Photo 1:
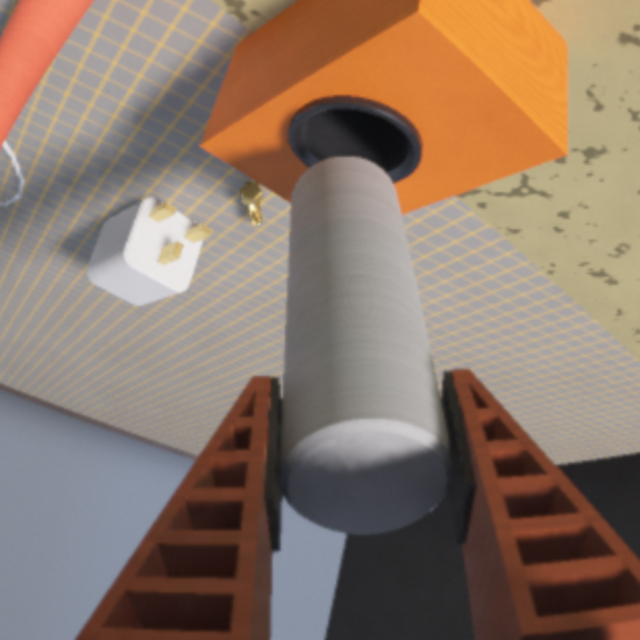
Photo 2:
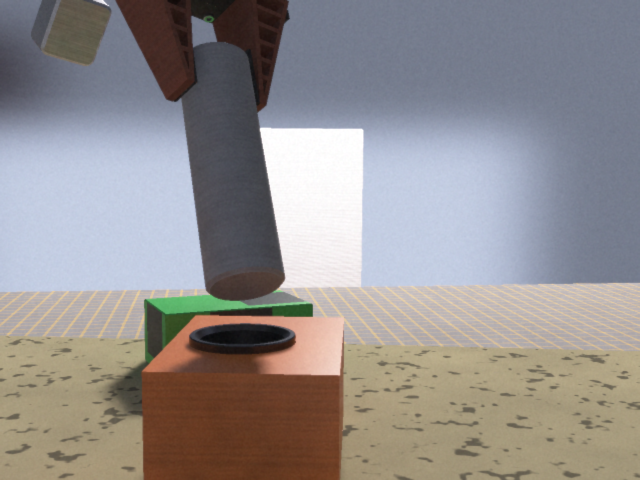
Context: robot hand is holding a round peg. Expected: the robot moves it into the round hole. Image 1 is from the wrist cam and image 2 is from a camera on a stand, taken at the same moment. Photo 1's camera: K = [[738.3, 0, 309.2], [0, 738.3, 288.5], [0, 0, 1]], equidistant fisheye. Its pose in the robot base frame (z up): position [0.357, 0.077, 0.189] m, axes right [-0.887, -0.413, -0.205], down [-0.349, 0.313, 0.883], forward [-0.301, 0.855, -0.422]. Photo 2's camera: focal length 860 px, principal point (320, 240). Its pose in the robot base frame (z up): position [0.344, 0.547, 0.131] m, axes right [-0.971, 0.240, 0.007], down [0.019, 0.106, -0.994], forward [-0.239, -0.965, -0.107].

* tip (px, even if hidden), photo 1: (344, 202)
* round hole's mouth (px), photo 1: (353, 148)
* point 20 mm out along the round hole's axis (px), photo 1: (341, 206)
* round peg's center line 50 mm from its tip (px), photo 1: (353, 308)
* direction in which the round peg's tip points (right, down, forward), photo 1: [0.00, -0.56, 0.83]
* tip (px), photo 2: (246, 286)
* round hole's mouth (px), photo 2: (242, 333)
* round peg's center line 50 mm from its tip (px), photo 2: (228, 168)
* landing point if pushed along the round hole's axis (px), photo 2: (246, 334)
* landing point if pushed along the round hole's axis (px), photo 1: (355, 152)
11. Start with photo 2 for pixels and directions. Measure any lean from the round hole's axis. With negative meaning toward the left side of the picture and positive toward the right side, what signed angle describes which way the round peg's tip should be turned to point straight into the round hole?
-8°
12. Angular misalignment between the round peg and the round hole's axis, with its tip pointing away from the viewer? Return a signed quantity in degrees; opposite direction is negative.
-31
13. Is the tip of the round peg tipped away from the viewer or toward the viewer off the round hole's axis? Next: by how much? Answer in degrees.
toward, 31°
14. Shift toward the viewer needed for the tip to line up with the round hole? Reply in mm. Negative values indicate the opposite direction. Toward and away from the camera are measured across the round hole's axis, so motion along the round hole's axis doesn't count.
-1
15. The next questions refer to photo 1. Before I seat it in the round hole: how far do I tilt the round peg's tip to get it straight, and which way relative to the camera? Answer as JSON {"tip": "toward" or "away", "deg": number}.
{"tip": "toward", "deg": 31}
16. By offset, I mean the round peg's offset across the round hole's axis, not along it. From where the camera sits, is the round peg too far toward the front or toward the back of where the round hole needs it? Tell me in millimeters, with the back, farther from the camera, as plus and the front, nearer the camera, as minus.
+2 mm
